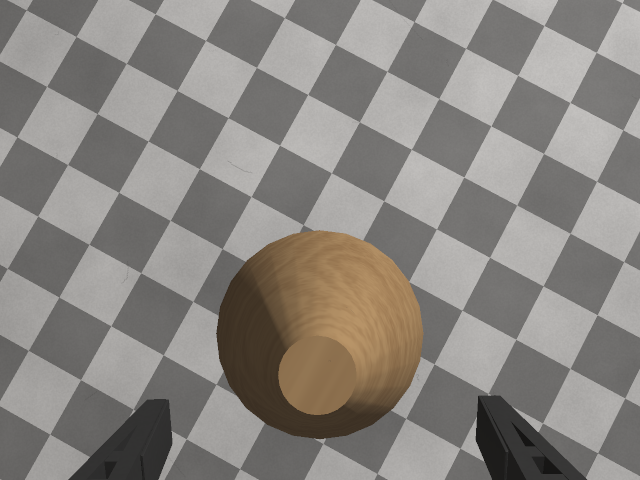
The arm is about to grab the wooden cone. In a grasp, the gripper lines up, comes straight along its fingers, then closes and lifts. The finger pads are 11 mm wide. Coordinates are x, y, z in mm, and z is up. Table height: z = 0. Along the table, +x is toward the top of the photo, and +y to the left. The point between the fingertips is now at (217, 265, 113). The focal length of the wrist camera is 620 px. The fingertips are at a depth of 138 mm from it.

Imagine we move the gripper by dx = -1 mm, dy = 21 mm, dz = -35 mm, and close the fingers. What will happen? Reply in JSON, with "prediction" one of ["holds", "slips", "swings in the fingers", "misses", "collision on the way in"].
{"prediction": "collision on the way in"}

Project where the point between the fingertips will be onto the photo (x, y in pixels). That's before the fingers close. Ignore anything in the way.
(248, 396)
